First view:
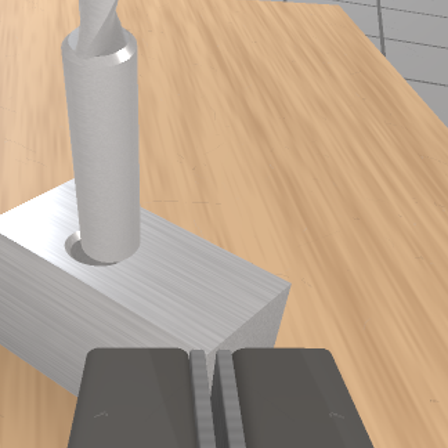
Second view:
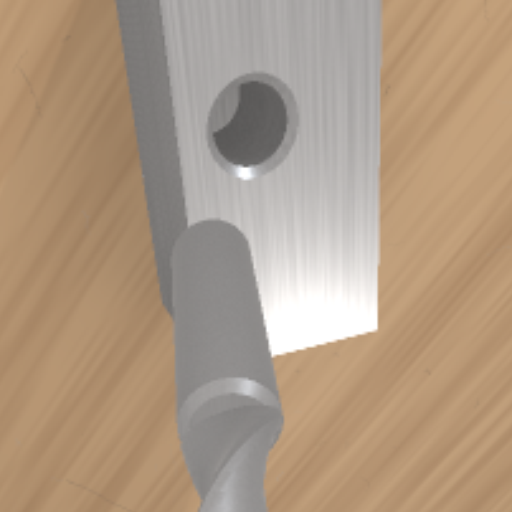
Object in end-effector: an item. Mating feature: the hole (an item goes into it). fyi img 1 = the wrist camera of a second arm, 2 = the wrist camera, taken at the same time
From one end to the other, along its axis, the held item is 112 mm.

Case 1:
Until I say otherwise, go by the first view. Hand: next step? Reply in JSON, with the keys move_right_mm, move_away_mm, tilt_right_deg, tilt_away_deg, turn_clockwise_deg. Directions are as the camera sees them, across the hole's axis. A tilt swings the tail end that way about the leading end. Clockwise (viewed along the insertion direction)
{"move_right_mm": -3.1, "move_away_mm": 19.1, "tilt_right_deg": 6, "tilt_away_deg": 13, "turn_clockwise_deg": 0}
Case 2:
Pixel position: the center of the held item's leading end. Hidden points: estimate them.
(111, 244)
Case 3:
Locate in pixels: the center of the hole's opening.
(97, 246)
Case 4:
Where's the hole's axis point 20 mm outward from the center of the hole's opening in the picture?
(103, 176)
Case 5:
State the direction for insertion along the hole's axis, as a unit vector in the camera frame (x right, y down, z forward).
[-0.08, 0.78, 0.62]
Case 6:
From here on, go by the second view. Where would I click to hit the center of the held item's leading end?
(210, 255)
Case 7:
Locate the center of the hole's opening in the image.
(253, 127)
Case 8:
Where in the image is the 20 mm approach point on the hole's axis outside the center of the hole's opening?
(295, 154)
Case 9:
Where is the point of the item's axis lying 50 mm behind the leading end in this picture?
(230, 427)
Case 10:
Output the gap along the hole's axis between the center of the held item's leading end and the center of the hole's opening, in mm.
14.2 mm
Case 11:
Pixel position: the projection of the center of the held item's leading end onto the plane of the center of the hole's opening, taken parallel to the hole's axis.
(188, 229)
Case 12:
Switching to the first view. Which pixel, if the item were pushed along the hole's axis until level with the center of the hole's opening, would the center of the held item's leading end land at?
(106, 295)
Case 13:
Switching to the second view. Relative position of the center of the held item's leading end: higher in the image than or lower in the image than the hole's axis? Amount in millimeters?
lower, 16.1 mm
